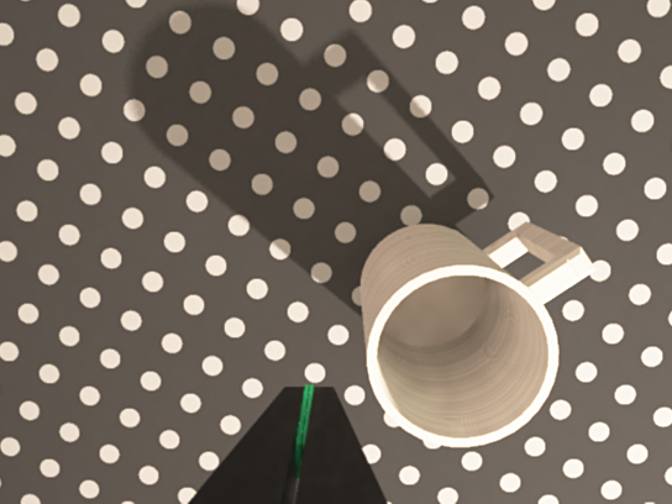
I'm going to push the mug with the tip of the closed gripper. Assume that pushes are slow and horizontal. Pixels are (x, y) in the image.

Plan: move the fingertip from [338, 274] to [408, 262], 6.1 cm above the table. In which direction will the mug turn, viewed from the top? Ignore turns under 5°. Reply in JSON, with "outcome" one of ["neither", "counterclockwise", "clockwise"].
{"outcome": "clockwise"}

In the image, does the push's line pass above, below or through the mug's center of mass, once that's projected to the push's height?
Above it

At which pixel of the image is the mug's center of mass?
[448, 305]

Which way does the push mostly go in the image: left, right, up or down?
right
